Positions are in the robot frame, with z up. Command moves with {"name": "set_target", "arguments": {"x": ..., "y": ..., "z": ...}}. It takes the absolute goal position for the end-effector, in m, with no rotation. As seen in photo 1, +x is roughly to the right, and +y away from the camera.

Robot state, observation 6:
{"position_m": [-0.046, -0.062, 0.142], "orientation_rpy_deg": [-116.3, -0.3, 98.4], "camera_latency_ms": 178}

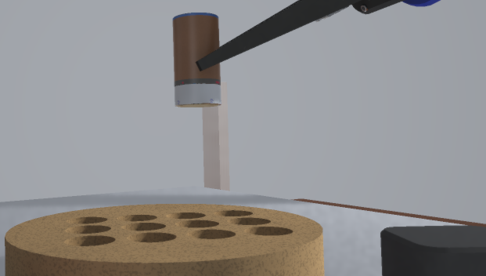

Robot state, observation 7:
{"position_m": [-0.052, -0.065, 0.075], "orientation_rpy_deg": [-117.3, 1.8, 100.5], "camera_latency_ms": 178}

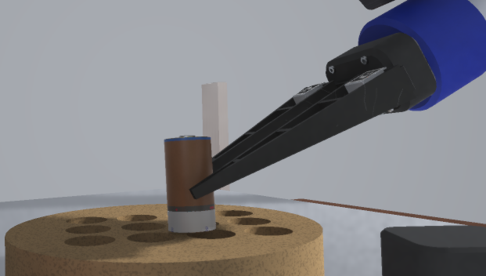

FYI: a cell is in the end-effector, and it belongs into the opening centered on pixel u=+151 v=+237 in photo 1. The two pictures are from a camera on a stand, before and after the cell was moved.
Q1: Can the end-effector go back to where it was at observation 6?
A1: {"name": "set_target", "arguments": {"x": -0.046, "y": -0.062, "z": 0.142}}
